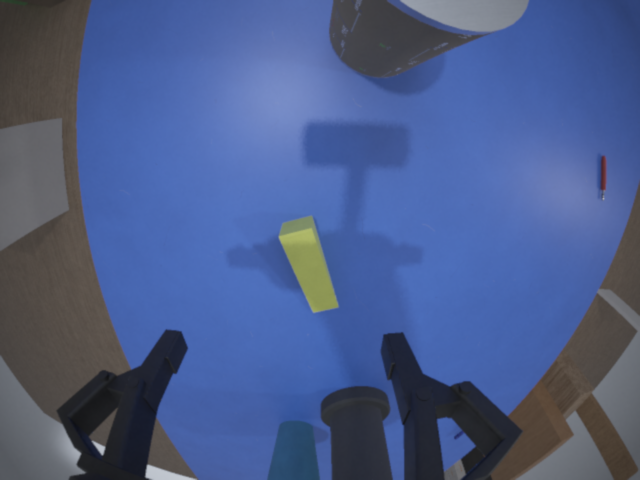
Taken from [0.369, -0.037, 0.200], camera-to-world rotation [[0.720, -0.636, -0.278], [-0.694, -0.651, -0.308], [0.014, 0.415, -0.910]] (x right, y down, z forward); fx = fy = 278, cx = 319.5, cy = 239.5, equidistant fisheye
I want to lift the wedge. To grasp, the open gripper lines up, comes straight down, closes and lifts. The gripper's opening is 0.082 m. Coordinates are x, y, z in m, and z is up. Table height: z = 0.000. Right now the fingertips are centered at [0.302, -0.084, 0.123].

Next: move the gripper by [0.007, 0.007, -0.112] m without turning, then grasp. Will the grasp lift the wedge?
No

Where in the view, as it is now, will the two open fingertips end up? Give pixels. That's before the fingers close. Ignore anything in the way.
[241, 221] and [351, 219]

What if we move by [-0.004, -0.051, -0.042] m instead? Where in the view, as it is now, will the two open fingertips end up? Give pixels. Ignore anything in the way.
[277, 340] and [411, 335]

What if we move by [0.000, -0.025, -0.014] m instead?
[236, 348] and [405, 345]

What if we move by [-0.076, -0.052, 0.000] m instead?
[203, 430] and [329, 439]

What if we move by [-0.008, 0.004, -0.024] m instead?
[188, 309] and [353, 311]
